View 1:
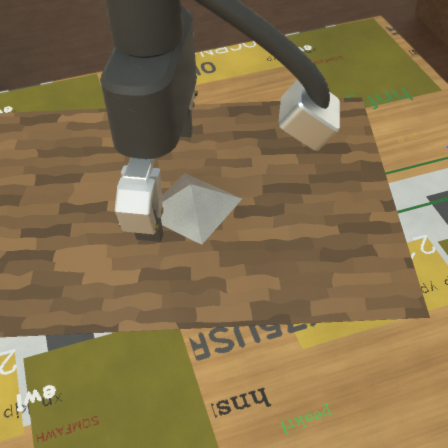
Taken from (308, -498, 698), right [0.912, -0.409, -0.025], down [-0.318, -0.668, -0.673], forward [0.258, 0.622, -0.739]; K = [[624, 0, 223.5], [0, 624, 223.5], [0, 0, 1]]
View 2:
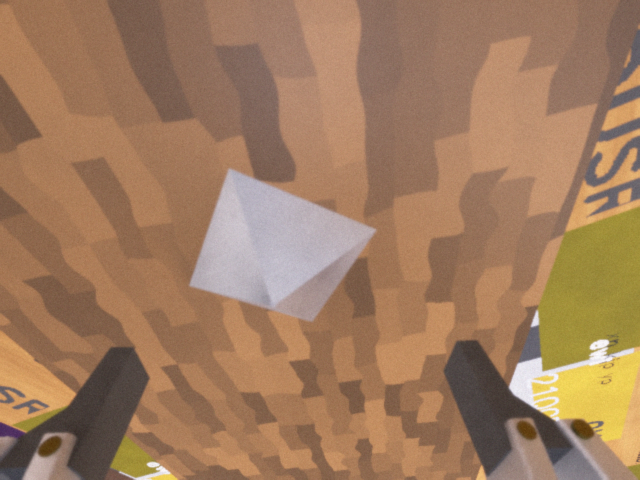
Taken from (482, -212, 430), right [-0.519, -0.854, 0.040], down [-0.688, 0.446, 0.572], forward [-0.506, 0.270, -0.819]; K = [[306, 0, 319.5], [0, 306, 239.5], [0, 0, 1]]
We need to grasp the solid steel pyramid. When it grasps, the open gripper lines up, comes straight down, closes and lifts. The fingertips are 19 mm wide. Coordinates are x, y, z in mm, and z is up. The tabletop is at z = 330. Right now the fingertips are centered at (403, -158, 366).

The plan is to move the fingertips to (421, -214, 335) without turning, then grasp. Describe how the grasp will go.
A finger hits the solid steel pyramid on the way in.
